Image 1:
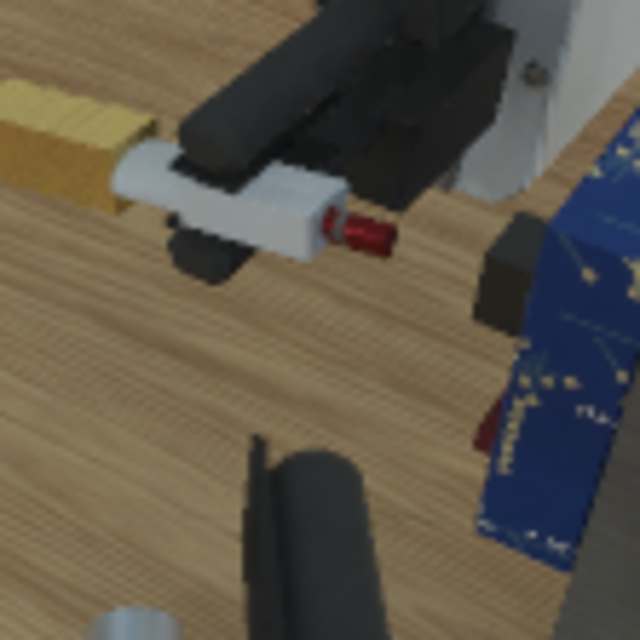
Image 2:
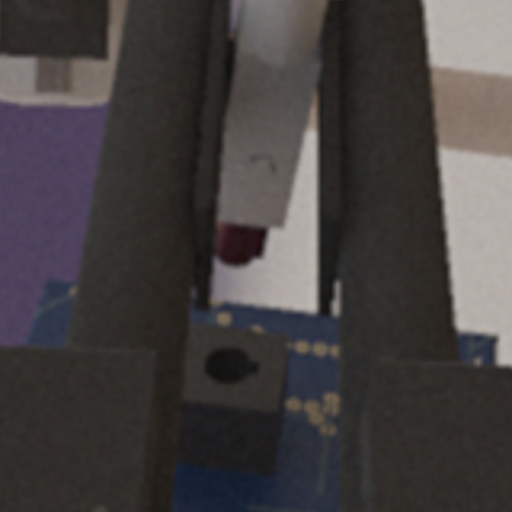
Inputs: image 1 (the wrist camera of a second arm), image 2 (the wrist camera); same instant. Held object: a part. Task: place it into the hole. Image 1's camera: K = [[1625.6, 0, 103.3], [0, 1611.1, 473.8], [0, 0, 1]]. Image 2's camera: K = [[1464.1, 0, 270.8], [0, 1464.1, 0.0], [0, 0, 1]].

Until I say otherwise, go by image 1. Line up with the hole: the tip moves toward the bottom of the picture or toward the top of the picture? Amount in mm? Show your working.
Tip at (390, 240), hole at (494, 265)
Gap along the axis ≈ 13.9 mm
Pushed straight in, it lands at (485, 277)
Its miss has a component of 14.8 px toward the bottom of the picture
Scale that way ≈ 7.71 px/mm
Offset = 14.8 / 7.71 = 1.9 mm
Answer: 1.9 mm up

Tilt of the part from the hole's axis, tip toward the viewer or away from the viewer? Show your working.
Tip at (390, 240)
50 mm back along its center line: (89, 153)
If it were straight, that would be at (85, 118)
The difference has a component of 13.5 px away from the viewer
At about 3.19 px/mm, that's 13.5 / 3.19 = 4.2 mm
Its rear end leans asin(4.2 / 50) = 5° that way, so its tip points toward the viewer
Answer: toward

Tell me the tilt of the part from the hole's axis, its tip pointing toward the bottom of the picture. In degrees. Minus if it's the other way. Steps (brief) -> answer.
Tip at (390, 240)
50 mm back along its center line: (89, 153)
If it were straight, that would be at (85, 118)
The difference has a component of 31.4 px toward the bottom of the picture
At about 6.85 px/mm, that's 31.4 / 6.85 = 4.6 mm
Its rear end leans asin(4.6 / 50) = 5° that way, so its tip points toward the top of the picture
Answer: -5

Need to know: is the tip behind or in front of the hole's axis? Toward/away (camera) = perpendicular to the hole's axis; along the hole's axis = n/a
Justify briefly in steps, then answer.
Image 1: tip at (390, 240), hole at (494, 265)
Image 2: tip at (234, 252), hole at (228, 365)
Let g be the gap along the axis, d the offset away from image 1's camera, and s the offset downward in image 1
s ≈ 1.9 mm
In image 1 it looks 14.0 mm out along the axis: 0.97 g - 0.23 d = 14.0
In image 2 it looks 0.4 mm across the axis (right is positive): 0.56 d + 0.83 s = 0.4
Solving: g = 13.9 mm, d = -2.1 mm
Answer: in front
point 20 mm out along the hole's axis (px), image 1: (360, 212)
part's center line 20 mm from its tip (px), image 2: (264, 104)
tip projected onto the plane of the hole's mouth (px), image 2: (232, 344)
